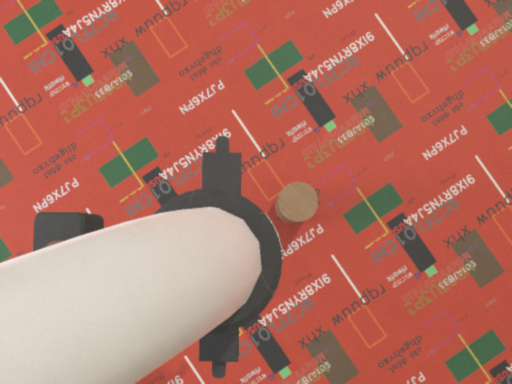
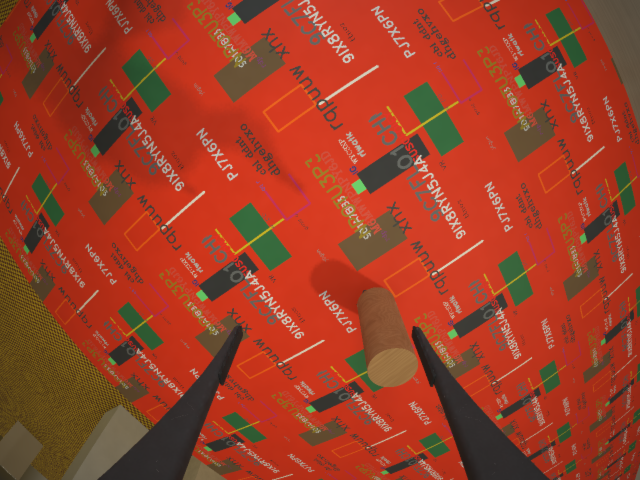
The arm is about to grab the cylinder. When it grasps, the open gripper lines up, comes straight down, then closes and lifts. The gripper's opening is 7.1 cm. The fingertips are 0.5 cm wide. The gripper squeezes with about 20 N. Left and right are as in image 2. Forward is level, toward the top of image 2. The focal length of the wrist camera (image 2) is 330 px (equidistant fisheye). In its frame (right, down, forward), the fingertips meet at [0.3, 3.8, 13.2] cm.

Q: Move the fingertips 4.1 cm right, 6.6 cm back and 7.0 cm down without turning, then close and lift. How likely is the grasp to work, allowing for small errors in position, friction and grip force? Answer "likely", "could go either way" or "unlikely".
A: unlikely

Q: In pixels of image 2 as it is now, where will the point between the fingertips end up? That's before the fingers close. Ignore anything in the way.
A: [385, 354]

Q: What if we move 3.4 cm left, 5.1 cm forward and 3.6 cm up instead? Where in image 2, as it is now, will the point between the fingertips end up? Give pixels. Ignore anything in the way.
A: [200, 240]

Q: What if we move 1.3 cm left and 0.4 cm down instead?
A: [295, 326]
